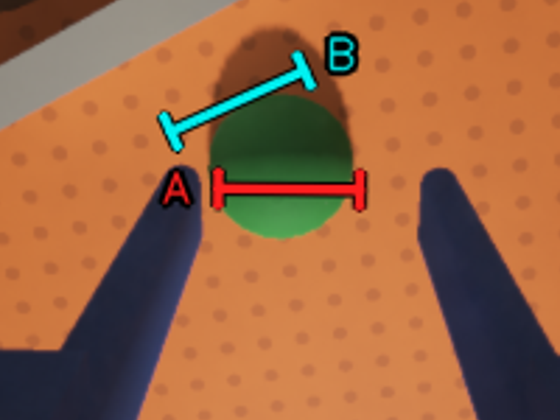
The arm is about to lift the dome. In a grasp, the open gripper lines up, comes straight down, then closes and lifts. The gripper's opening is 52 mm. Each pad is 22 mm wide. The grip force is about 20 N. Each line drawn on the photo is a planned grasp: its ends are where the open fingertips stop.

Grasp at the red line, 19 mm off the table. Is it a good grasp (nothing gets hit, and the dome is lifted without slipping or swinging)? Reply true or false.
false
